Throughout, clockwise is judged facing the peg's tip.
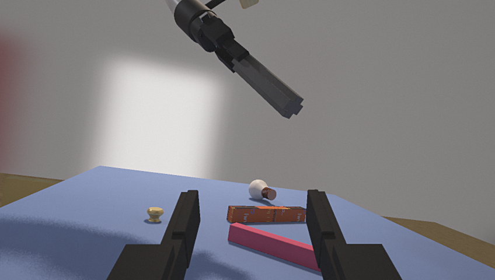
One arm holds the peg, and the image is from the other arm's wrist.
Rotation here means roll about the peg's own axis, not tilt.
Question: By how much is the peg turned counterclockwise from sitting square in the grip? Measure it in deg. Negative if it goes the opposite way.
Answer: +27
